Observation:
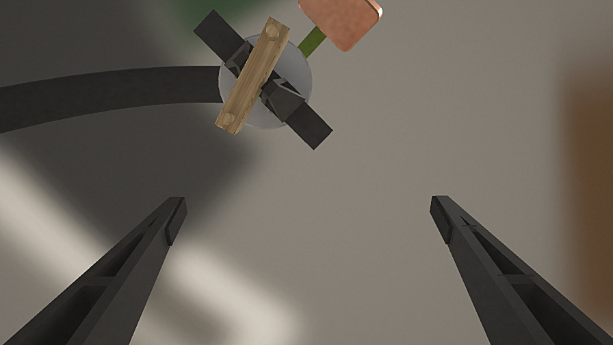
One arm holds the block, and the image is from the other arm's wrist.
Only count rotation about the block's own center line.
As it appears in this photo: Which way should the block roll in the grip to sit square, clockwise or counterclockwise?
clockwise
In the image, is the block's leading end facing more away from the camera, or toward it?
toward
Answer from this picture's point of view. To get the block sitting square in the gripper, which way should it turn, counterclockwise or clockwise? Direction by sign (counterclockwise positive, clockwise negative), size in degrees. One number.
-15.9
